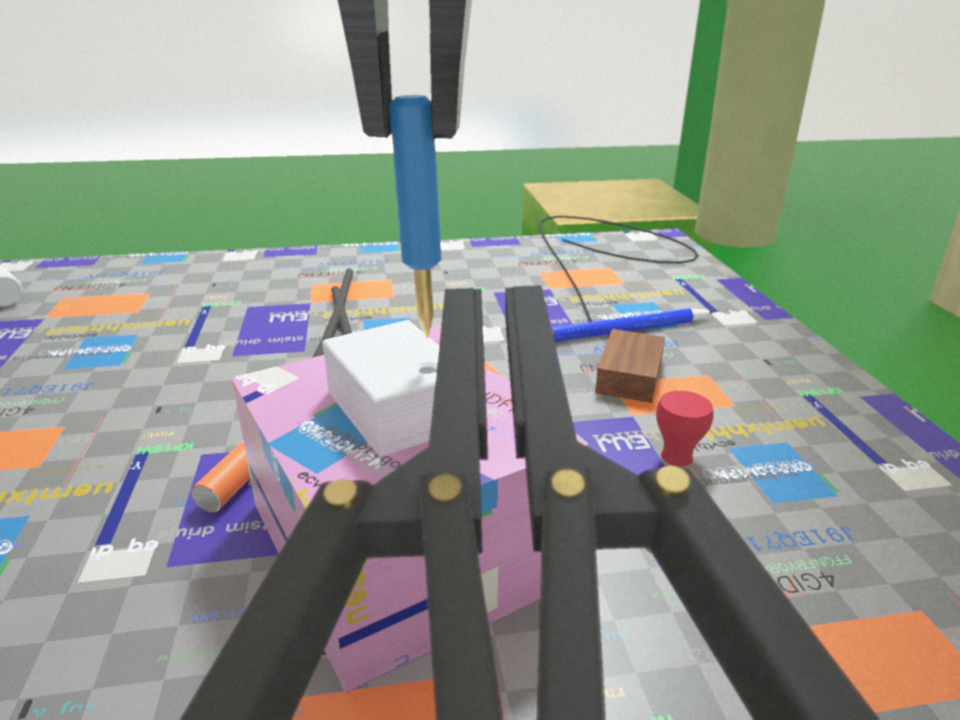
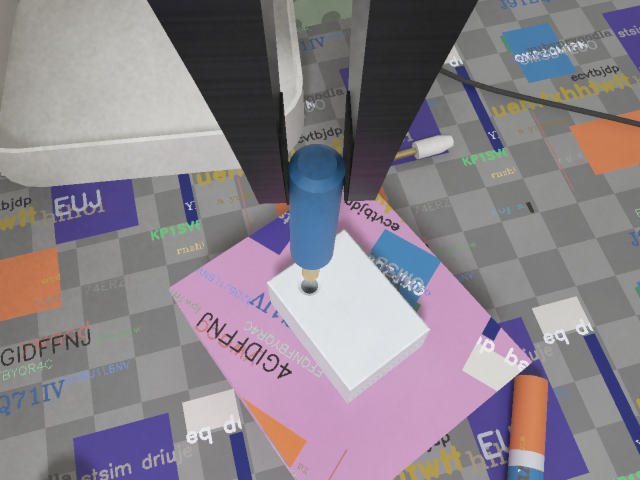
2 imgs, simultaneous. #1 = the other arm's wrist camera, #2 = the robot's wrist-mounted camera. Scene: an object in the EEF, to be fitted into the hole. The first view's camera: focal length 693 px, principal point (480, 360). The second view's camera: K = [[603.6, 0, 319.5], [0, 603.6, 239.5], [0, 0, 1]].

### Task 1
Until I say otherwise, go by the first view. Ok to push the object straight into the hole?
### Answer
No. Tilt the object's top 2° towards the camera, pivoting on its tip. Shift the object 2.9 mm towards the camera. Then push it straight in.
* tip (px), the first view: (427, 338)
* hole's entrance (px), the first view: (427, 367)
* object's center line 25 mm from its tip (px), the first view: (422, 265)
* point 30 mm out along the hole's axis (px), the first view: (424, 283)
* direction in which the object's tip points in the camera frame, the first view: [0.03, 0.90, 0.44]
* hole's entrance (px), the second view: (309, 284)
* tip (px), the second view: (309, 281)
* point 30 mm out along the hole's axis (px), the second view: (307, 247)
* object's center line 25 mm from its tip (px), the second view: (311, 252)
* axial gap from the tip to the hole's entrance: 9.5 mm
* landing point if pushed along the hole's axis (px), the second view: (310, 292)
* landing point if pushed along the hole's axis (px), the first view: (427, 363)
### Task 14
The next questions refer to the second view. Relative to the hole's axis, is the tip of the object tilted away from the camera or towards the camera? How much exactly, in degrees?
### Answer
2° away
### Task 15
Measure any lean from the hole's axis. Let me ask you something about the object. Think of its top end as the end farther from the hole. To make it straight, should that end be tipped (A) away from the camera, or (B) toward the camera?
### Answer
A
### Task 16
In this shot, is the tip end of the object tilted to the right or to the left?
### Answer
It's tilted to the left.
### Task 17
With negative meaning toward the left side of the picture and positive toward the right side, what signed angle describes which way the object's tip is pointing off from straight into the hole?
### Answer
-2°
